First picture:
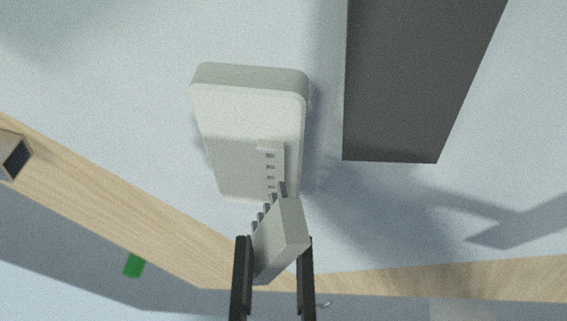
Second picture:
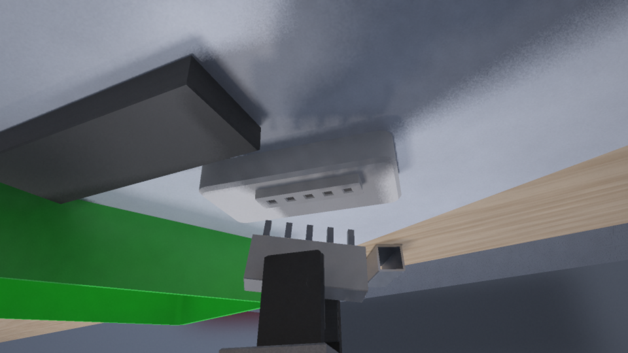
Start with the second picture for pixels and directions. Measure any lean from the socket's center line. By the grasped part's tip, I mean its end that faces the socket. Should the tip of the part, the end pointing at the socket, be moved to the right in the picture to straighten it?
No
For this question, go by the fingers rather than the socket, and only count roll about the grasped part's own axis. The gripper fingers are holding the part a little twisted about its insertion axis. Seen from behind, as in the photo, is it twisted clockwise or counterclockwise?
Clockwise
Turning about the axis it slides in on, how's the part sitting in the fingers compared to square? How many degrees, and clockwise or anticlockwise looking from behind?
23 degrees clockwise
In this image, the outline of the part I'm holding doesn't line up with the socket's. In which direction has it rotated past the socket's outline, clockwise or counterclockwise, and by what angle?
Clockwise, 23°.
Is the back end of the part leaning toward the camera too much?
Yes
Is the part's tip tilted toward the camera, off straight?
No.
